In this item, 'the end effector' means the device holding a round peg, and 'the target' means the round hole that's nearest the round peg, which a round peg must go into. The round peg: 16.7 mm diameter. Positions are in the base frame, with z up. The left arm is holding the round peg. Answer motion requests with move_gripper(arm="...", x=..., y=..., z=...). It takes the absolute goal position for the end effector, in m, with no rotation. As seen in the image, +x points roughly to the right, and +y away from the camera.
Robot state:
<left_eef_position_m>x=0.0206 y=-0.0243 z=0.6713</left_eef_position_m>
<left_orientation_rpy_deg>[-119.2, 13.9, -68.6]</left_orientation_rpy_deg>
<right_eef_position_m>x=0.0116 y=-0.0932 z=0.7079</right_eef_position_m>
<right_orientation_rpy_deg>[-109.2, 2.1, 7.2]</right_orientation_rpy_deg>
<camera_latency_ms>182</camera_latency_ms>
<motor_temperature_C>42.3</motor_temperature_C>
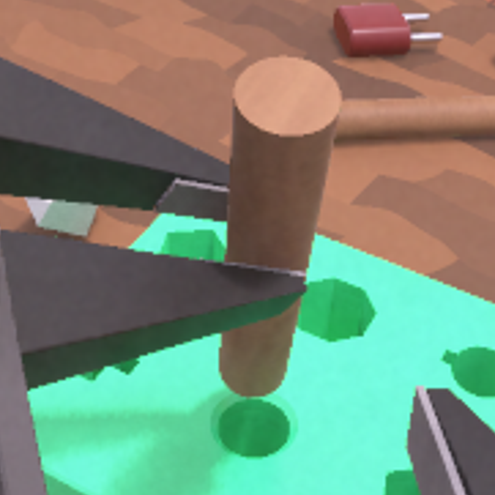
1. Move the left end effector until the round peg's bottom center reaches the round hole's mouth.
move_gripper(arm="left", x=0.0218, y=-0.0271, z=0.6517)
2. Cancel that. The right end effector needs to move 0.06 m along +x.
move_gripper(arm="right", x=0.0716, y=-0.0932, z=0.7079)
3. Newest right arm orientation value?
[-109.2, 2.1, 7.2]
